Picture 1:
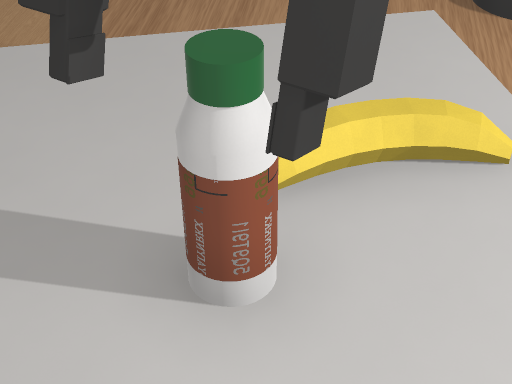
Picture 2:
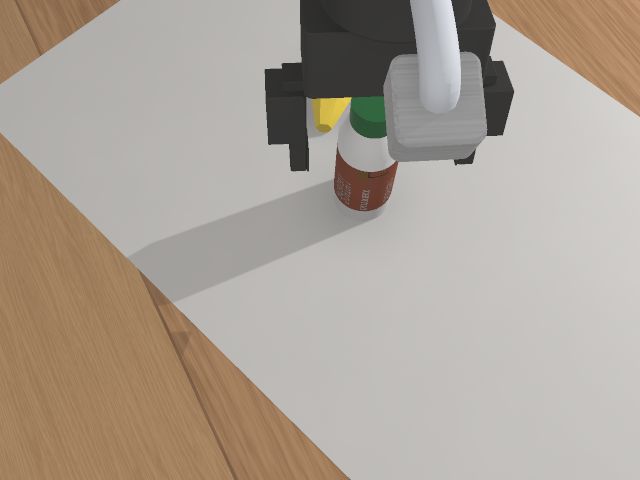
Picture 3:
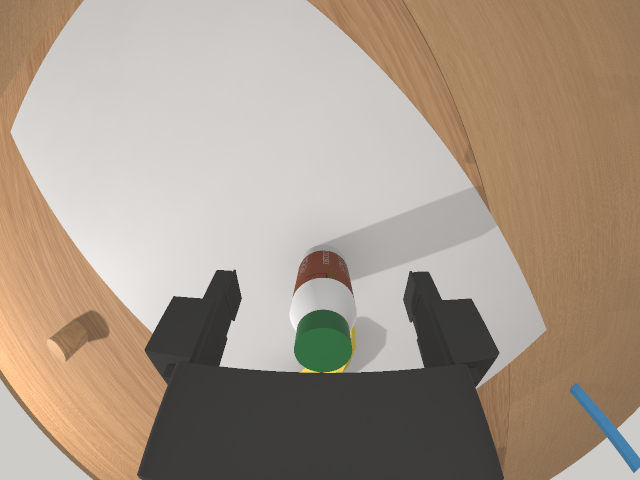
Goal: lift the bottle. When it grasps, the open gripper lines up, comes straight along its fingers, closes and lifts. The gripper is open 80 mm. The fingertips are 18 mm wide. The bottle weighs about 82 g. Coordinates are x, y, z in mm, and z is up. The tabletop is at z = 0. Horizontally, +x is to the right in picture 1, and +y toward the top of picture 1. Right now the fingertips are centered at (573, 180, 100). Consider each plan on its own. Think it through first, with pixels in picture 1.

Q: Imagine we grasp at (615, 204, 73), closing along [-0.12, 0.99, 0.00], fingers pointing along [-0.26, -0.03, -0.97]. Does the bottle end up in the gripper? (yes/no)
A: Open fingertips: (280, 87) and (315, 204)
Their height above the table: 73 mm
Way in: clear.
The fingers overlap it by 5 mm from their tips.
They meet a corner or a slope.
That's too steep for friction to hold.
Answer: no

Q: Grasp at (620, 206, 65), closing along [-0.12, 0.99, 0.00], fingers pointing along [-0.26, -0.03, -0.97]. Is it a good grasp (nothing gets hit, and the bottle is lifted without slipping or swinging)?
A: Open fingertips: (290, 100) and (327, 216)
Their height above the table: 65 mm
Way in: clear.
Between the pads: nothing. They close 3 mm to the side of it.
Answer: No.

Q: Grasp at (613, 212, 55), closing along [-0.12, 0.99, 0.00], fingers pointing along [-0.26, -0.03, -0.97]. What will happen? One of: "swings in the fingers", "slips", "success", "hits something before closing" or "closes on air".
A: Open fingertips: (275, 114) and (306, 228)
Their height above the table: 55 mm
Way in: clear.
The fingers overlap it by 12 mm from their tips.
They meet a corner or a slope.
That's too steep for friction to hold.
Answer: slips

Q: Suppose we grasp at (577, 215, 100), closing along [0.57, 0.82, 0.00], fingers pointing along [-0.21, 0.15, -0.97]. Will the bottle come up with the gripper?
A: Open fingertips: (120, 109) and (256, 24)
Their height above the table: 100 mm
Way in: clear.
The fingers overlap it by 14 mm from their tips.
Width at the pads: 26 mm
Once gripped, the pads press on it about 10° from head-on.
Weight: about 82 g
Center of mass: (229, 184)
The pads can hold that.
Answer: Yes

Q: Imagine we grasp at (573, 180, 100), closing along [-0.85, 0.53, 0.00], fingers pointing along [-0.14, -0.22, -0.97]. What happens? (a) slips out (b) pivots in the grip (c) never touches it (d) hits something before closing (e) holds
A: Open fingertips: (86, 80) and (279, 145)
Their height above the table: 100 mm
Way in: clear.
Between the pads: nothing. They close 4 mm to the side of it.
Answer: c

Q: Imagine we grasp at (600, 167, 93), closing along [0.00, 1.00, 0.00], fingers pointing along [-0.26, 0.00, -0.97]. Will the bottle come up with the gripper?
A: Open fingertips: (257, 88) and (258, 229)
Their height above the table: 93 mm
Way in: a finger hits the bottle at (263, 43).
Answer: No.

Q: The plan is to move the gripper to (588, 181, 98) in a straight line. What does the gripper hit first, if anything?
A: Path of the gripper's tip: (176, 110) to (221, 114)
Height above the table: 100 mm to 98 mm
Nothing is in the way.
Answer: Nothing

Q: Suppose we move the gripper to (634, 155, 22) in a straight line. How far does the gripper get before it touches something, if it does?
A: Path of the gripper's tip: (176, 110) to (350, 325)
Height above the table: 100 mm to 22 mm
After 41 mm, a finger hits the bottle at (176, 133).
Answer: About 41 mm
